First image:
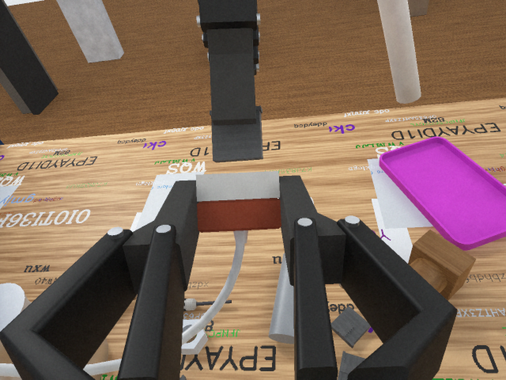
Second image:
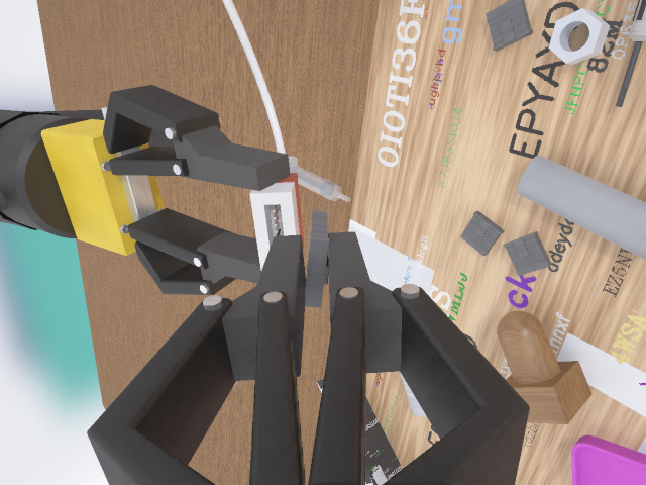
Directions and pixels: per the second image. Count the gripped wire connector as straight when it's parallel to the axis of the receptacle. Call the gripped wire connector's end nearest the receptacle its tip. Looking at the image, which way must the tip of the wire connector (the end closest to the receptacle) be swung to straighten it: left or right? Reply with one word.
right

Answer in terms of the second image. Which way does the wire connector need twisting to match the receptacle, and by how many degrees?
Counterclockwise, 9°

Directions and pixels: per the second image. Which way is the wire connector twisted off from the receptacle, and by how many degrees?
Clockwise, 9°

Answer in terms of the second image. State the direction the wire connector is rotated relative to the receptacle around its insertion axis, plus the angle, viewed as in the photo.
clockwise, 9°

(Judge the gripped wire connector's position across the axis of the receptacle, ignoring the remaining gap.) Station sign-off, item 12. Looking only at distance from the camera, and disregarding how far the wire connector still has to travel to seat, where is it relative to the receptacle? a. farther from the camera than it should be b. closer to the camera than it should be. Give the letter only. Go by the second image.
b

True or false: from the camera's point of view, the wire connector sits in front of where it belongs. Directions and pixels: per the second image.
True

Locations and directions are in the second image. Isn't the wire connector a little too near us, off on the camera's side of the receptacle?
Yes

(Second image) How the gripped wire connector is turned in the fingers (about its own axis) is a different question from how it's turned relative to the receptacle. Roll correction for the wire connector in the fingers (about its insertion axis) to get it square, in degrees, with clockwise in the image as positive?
-9°

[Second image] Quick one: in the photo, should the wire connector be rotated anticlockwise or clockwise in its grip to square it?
It should be rotated anticlockwise in its grip.

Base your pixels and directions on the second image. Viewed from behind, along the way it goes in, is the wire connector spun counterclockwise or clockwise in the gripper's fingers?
clockwise

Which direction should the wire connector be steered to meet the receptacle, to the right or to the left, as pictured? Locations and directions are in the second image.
It should be steered to the left.
